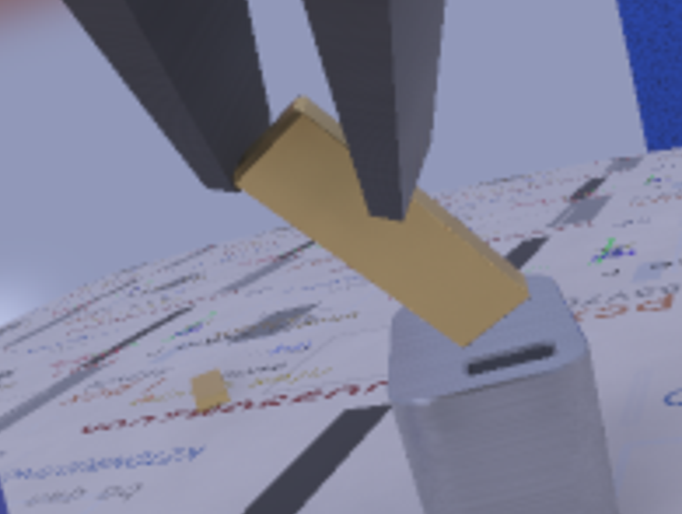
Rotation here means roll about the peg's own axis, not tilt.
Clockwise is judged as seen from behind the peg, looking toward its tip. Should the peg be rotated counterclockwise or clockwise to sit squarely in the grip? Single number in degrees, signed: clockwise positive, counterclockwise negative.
28
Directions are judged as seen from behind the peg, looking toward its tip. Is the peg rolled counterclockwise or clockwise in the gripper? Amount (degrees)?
Counterclockwise, 28 deg
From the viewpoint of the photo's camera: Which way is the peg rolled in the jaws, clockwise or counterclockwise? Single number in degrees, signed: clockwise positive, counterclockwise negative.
-28
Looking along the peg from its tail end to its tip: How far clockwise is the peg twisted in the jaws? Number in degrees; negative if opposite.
-28
